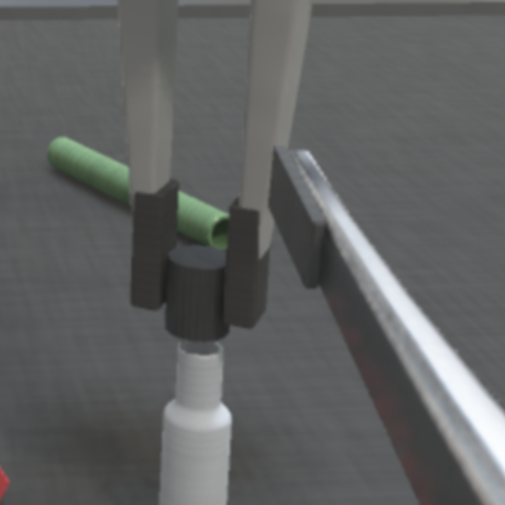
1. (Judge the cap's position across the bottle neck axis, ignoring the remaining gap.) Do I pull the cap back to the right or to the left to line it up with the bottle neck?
right
